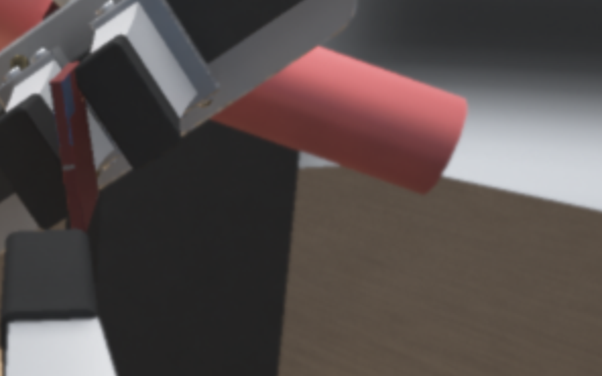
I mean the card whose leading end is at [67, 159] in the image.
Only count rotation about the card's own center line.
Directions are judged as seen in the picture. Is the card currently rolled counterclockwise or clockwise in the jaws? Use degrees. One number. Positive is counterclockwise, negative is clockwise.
-25.6
